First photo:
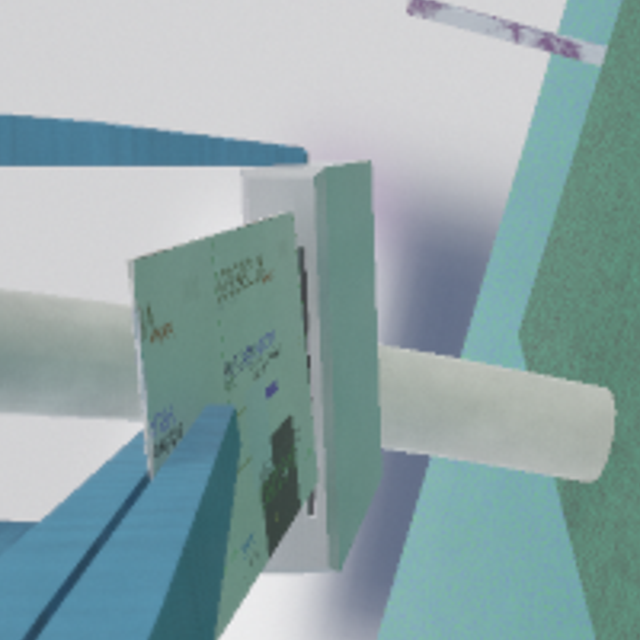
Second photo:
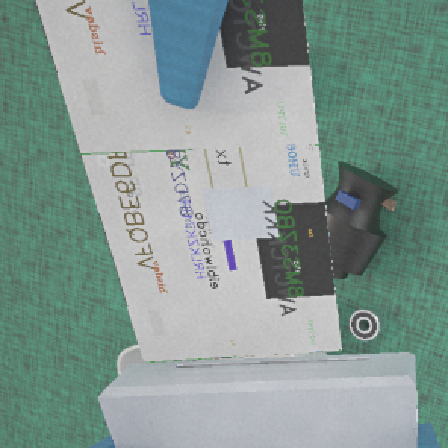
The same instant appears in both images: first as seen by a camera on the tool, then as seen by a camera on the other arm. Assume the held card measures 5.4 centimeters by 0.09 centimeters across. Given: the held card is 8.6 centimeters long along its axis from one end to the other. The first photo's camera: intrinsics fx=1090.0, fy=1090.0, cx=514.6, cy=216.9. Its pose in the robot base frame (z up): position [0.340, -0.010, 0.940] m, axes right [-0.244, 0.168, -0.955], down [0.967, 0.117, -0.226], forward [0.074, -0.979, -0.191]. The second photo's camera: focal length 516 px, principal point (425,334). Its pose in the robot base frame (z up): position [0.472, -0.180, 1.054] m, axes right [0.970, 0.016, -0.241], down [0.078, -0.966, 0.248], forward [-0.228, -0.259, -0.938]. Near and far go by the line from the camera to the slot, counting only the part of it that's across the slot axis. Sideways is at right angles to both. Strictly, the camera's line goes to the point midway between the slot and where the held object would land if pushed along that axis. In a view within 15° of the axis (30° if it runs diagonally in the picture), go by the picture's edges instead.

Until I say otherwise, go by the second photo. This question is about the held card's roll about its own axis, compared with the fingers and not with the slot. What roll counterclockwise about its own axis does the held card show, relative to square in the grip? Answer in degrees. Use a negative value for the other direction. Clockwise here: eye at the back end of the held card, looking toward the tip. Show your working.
Across its tip, its midline runs from (150,362) to (336,350)
Square in the fingers, that would run from (152,360) to (336,353)
So it's rolled about 3° counterclockwise
Answer: 3
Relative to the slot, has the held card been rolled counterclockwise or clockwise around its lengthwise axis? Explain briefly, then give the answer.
Across its tip, its midline runs from (150,362) to (336,350)
Matched to the slot, that would run from (152,360) to (336,353)
So it's rolled about 3° counterclockwise
Answer: counterclockwise
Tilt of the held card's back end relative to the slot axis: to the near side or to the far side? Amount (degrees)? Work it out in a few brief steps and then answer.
If it were straight, the held card would be seen about 64° from end-on
It's seen about 64° from end-on
Its back end leans 64 - 64 = 0°
Answer: 0°
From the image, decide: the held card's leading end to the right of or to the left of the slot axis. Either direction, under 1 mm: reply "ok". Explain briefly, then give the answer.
Tip at (244,356), slot at (273,362)
Gap along the axis ≈ 2.1 mm
Pushed straight in, it lands at (245,363)
Its miss has a component of 27.2 px left
Scale that way ≈ 3.74 px/mm
Offset = 27.2 / 3.74 = 7.3 mm
Answer: left
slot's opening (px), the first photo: (307,383)
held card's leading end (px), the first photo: (303,346)
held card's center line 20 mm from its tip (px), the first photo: (280,368)
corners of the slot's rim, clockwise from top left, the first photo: (298,252), (305,252), (315,511), (308,511)
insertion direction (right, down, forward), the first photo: [0.02, -0.07, 1.00]
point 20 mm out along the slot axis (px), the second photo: (261,295)
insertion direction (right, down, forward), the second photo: [0.03, 0.90, 0.43]
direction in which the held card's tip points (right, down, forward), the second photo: [0.03, 0.90, 0.43]
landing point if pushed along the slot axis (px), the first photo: (306,344)
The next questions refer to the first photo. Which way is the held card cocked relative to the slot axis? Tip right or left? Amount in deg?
0°
